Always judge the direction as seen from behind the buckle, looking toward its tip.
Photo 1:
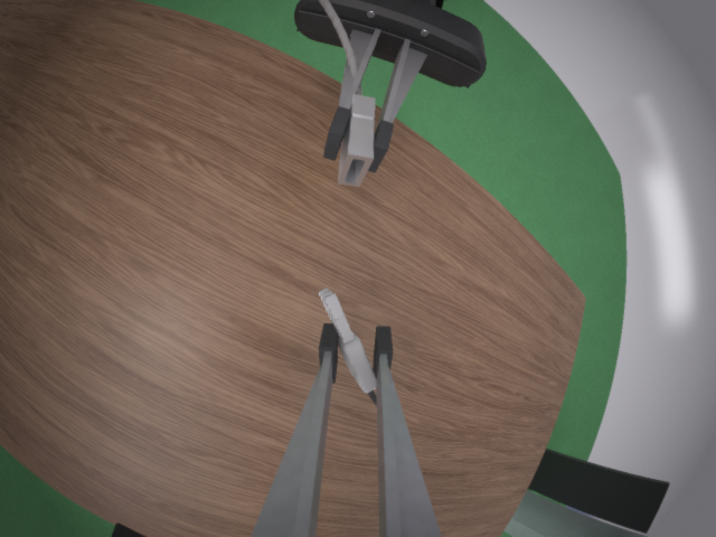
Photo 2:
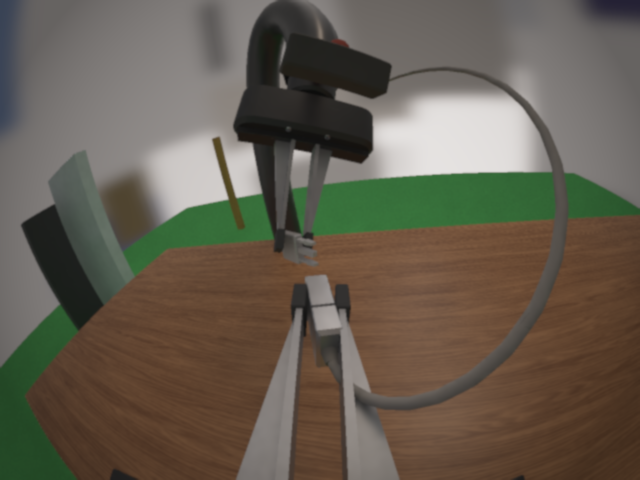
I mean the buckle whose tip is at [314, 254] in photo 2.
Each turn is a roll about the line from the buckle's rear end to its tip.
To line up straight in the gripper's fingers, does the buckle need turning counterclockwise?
yes
